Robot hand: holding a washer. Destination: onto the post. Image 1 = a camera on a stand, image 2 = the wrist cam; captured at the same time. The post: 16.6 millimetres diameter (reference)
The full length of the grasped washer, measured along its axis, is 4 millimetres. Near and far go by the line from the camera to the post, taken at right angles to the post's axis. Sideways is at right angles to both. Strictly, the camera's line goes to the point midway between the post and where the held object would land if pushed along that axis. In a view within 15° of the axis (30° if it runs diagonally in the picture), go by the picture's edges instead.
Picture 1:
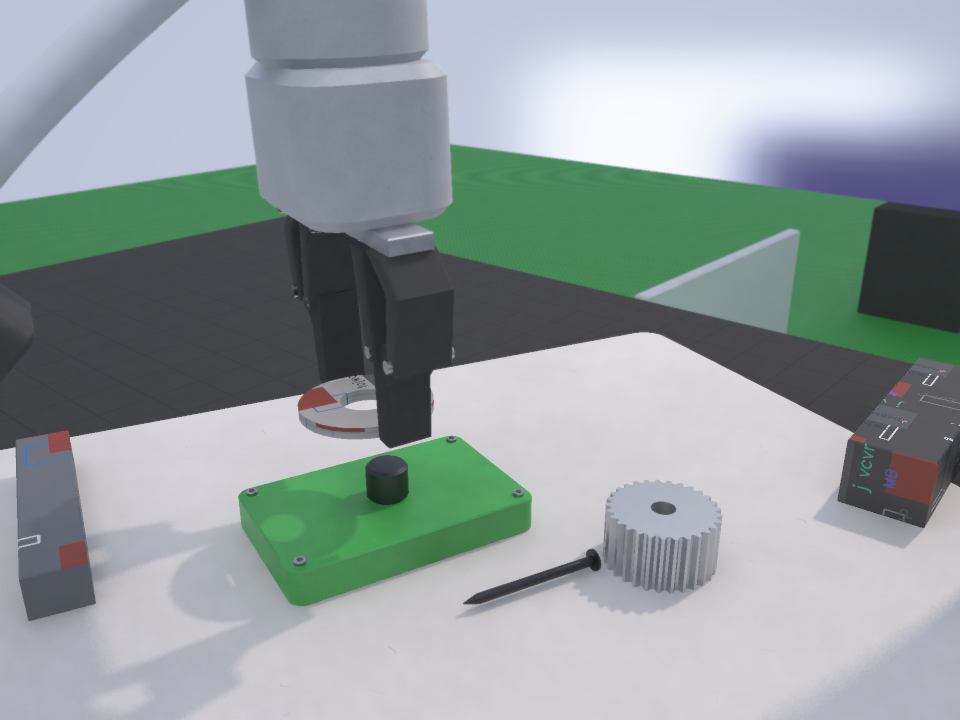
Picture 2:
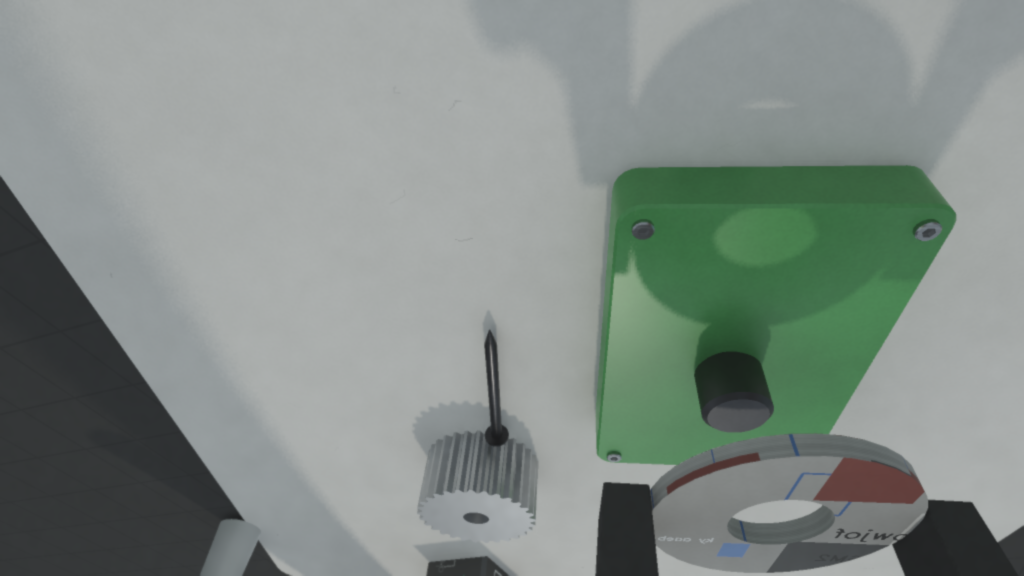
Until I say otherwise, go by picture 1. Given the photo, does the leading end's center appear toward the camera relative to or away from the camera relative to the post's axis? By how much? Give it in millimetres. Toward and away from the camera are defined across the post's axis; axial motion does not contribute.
Toward, 2.0 mm
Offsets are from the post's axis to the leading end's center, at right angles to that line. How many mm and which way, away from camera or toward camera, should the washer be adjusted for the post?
2.0 mm away from the camera.
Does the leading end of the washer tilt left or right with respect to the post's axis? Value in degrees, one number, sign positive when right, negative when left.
1
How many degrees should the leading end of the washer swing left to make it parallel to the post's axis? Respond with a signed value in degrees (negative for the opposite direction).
1
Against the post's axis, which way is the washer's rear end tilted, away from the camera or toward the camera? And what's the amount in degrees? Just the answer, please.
Away, 1°
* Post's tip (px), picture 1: (386, 463)
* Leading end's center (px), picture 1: (367, 410)
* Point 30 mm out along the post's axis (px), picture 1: (383, 393)
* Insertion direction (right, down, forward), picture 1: [0.00, 0.93, 0.37]
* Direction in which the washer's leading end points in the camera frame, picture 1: [0.02, 0.93, 0.35]
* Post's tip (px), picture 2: (738, 416)
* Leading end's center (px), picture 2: (773, 501)
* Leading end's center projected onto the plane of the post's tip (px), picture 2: (747, 400)
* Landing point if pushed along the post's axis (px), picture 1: (370, 467)
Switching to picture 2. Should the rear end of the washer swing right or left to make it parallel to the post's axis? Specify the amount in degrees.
Left, 2°
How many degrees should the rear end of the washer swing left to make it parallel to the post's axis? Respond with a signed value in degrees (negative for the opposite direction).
2
